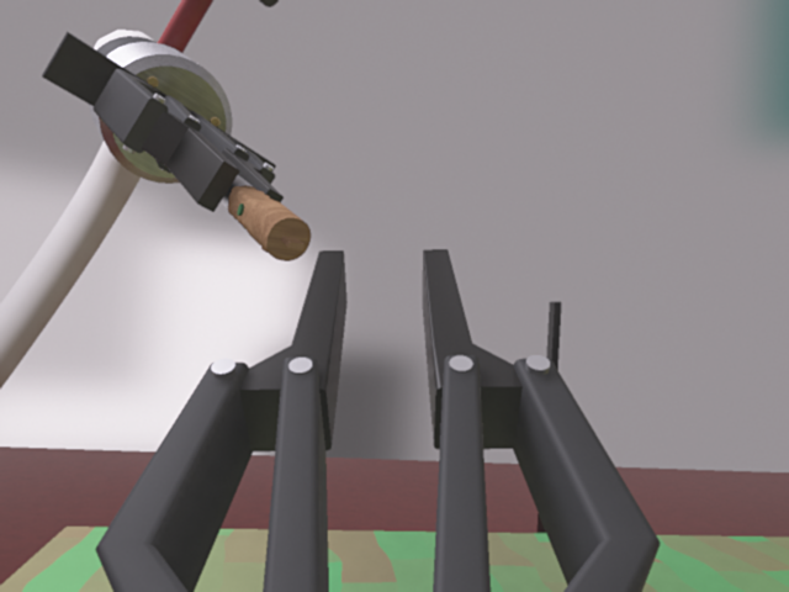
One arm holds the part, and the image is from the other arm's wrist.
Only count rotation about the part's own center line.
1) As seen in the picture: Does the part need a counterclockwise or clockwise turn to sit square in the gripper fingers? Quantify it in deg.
Clockwise, 17°
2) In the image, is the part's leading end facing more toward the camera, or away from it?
Toward
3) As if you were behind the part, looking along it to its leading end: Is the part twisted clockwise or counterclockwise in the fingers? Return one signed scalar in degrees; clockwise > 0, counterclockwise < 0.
17
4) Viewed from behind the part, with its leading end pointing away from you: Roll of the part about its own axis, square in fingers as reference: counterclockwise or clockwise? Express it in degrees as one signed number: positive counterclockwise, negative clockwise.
-17
